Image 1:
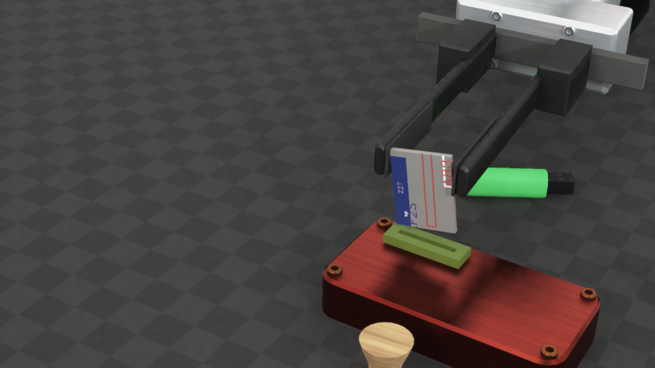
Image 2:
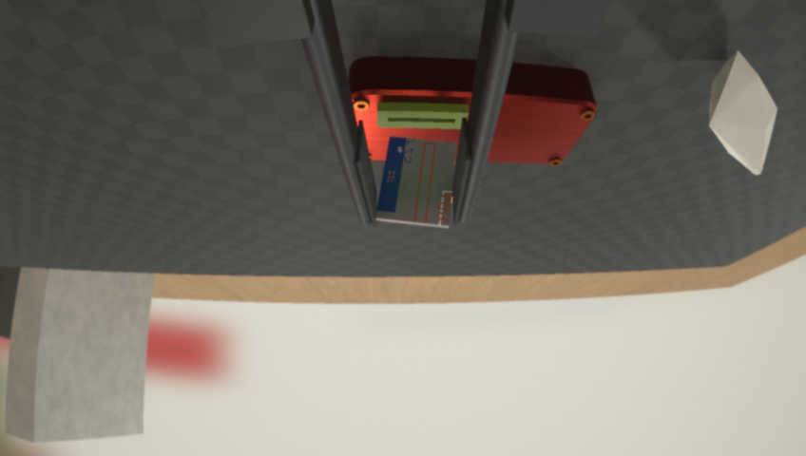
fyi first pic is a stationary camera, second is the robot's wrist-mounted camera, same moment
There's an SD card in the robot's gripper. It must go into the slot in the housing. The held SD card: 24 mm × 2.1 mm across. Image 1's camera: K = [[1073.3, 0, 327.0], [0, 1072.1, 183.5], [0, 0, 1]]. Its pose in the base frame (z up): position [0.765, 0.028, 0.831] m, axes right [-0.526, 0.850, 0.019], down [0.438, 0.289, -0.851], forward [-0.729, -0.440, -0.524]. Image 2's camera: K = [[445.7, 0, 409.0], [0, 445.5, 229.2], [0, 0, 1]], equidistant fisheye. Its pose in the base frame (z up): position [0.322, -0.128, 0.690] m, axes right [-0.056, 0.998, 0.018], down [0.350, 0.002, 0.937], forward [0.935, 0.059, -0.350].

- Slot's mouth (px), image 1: (426, 240)
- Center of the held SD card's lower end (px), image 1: (426, 227)
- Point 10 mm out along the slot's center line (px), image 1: (428, 218)
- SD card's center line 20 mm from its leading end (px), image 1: (423, 181)
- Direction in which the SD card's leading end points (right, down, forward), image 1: [0.10, 0.88, 0.45]
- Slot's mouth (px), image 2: (421, 120)
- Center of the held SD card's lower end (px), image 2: (423, 140)
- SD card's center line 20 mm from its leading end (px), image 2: (416, 190)
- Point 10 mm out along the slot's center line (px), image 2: (422, 143)
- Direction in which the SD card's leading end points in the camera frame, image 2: [0.13, -0.93, 0.36]
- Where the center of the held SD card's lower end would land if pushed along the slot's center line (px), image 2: (422, 123)
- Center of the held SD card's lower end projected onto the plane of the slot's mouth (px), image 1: (425, 243)
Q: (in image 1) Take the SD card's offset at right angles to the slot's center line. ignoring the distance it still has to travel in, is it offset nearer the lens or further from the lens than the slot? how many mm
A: nearer the lens, 2.2 mm
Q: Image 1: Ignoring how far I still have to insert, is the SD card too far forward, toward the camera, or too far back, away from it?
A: It's too far forward.
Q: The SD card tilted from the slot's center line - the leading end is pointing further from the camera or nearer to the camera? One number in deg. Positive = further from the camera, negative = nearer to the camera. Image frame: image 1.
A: -4
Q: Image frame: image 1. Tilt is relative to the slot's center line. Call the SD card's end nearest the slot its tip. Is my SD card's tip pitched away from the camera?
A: No.
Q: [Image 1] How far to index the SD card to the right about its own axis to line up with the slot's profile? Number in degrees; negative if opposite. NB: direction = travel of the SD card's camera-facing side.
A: -4
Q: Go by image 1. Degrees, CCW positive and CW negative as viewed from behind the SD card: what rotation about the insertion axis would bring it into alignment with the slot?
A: -4°
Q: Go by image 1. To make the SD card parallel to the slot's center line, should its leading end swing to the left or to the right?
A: Left
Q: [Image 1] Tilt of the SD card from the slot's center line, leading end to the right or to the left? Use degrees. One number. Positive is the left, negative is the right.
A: -8
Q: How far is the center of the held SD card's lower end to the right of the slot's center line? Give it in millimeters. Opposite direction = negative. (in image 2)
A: 0.1
